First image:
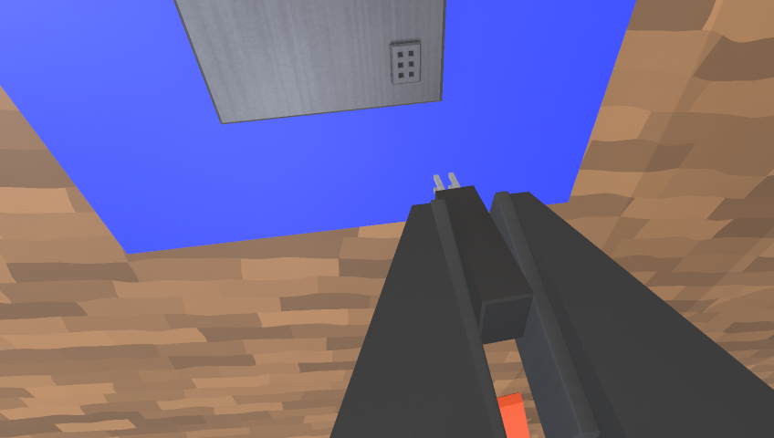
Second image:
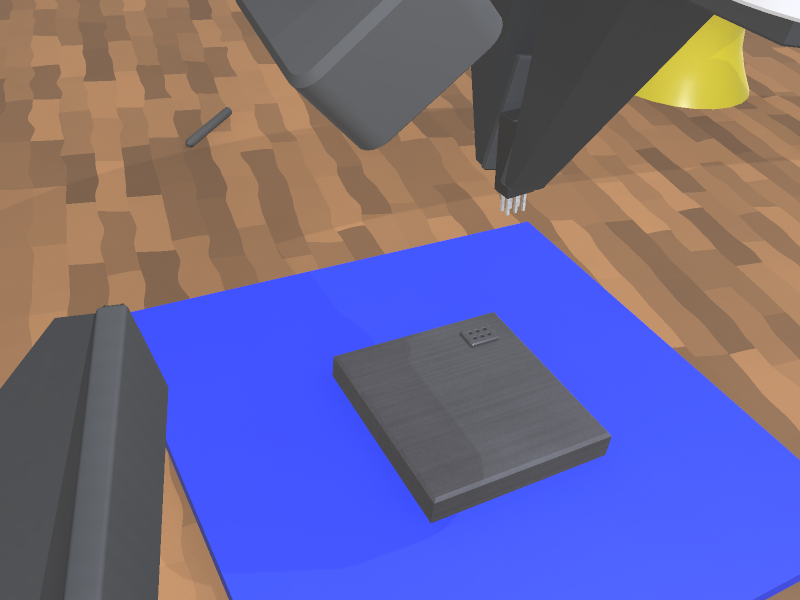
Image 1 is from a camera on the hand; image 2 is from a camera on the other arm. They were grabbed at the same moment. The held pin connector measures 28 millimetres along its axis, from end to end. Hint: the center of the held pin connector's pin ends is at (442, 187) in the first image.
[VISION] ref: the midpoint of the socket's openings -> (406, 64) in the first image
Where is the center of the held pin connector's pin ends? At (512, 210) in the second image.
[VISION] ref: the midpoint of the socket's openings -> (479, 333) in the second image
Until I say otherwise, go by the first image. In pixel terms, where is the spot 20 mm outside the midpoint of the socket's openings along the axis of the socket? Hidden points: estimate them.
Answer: (420, 106)

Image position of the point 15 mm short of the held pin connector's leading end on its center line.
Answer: (470, 247)

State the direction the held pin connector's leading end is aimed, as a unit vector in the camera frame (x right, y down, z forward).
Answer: [-0.16, -0.63, 0.76]

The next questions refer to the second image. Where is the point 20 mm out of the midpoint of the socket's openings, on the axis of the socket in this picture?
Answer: (489, 279)

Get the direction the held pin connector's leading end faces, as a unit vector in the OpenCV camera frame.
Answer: [0.00, 0.80, 0.60]

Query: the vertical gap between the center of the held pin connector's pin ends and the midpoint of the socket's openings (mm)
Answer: 42.2

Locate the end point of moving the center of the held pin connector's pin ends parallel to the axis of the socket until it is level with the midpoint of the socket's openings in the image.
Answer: (488, 330)

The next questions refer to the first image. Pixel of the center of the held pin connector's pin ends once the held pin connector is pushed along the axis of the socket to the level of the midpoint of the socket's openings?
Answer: (406, 77)

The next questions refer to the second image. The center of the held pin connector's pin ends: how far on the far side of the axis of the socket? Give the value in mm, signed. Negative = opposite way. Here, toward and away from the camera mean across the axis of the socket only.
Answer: 2.1

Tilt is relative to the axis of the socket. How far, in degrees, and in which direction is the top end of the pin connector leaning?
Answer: 5° to the left

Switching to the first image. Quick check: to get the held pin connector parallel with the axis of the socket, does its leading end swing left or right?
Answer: right
